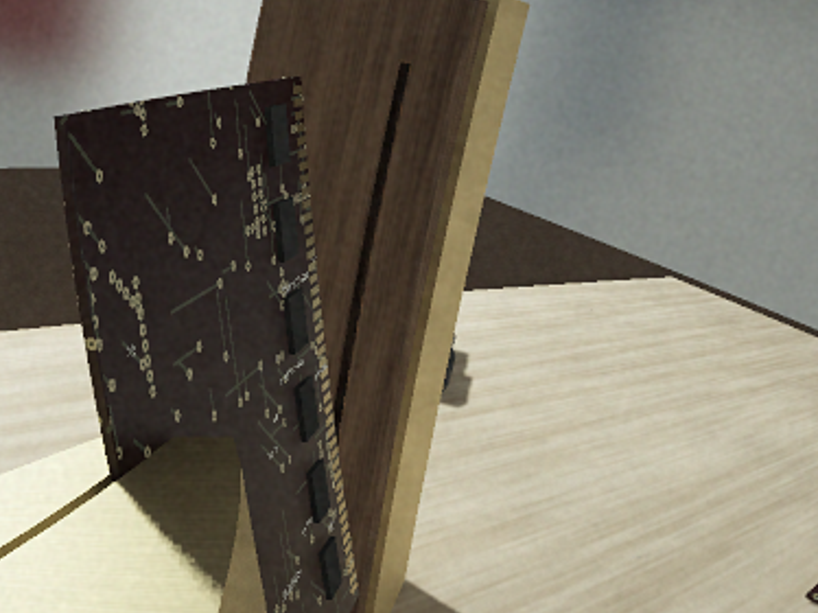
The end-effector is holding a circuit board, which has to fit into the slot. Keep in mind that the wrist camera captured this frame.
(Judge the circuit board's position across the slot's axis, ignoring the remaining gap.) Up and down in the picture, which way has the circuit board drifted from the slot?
Down
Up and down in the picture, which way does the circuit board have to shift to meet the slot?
Up
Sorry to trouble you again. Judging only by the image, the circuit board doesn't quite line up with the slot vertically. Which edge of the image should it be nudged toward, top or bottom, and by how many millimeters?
Top, 2 mm
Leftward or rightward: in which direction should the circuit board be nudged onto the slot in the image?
Leftward
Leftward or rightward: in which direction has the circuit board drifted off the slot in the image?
Rightward
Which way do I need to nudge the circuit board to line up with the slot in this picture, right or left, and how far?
Left, 3 mm
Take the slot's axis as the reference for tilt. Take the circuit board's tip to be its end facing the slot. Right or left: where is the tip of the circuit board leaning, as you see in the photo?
right
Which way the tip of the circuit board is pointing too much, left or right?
It points too much to the right.
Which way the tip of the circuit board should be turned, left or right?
It should be turned to the left.
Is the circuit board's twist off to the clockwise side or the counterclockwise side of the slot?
counterclockwise
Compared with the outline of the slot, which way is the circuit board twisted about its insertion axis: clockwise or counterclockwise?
It's twisted counterclockwise.
